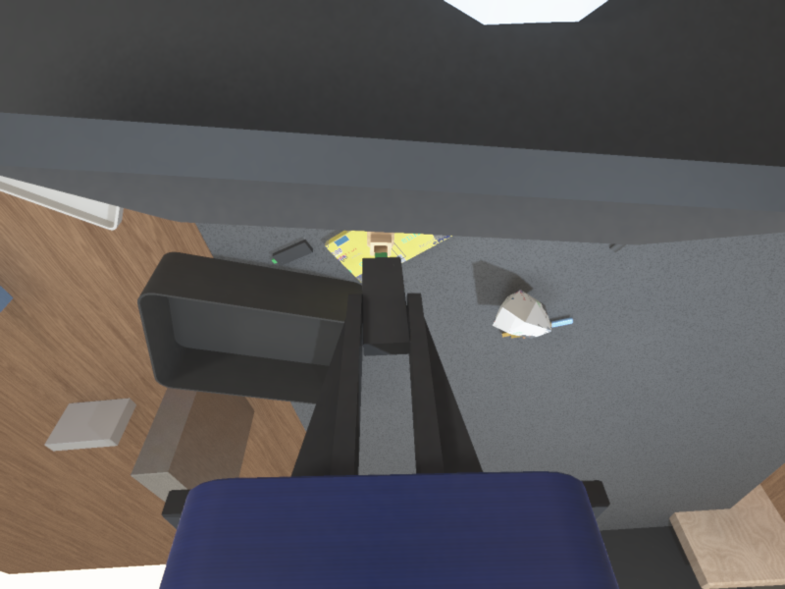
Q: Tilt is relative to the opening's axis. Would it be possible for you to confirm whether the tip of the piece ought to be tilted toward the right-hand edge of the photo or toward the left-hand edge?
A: It ought to be tilted toward the right-hand edge.

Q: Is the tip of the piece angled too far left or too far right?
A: Too far left

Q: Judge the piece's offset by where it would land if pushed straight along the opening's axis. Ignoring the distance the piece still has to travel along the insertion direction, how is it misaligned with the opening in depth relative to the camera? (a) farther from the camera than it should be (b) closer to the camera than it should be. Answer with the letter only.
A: b

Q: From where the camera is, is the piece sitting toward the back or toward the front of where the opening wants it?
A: front

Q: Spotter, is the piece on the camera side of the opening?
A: Yes
